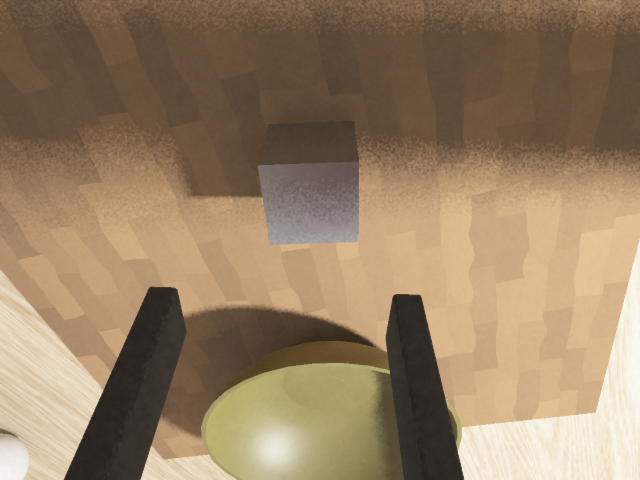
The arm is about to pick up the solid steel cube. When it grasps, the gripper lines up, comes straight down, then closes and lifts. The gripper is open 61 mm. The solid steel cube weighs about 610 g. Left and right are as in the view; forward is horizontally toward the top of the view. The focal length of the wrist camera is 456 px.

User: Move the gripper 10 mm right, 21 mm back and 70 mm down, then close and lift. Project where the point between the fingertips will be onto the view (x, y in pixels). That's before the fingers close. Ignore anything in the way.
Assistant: (321, 230)

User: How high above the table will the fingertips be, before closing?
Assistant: 51 mm

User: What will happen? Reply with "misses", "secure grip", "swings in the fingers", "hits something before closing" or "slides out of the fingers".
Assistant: misses

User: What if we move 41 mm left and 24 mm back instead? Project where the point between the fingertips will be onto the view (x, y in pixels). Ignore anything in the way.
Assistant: (165, 361)

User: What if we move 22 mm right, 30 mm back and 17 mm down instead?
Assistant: (353, 335)

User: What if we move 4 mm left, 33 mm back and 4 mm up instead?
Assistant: (277, 390)

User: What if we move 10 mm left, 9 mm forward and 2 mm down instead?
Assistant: (252, 286)
